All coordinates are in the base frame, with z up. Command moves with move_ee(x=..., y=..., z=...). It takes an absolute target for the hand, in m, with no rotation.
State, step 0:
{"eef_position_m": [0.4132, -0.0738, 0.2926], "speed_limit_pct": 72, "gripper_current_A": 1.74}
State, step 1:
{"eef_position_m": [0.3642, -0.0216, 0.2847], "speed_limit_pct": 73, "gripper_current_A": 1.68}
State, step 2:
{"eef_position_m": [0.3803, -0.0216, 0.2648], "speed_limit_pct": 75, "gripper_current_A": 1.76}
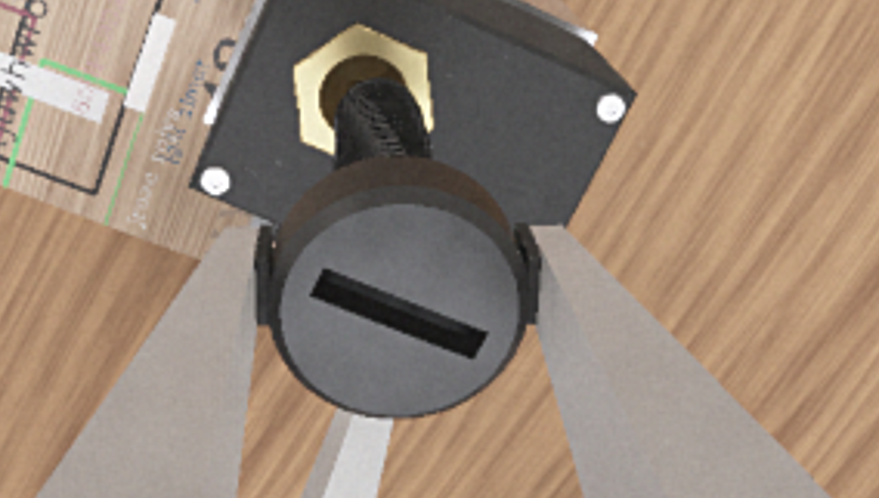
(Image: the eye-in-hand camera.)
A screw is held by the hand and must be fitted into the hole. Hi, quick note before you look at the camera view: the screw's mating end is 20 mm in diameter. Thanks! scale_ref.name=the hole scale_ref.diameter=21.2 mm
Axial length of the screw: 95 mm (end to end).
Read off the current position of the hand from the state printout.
[0.3803, -0.0216, 0.2648]

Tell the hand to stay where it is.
move_ee(x=0.3803, y=-0.0216, z=0.2648)

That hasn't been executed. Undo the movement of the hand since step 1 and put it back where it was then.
move_ee(x=0.3642, y=-0.0216, z=0.2847)
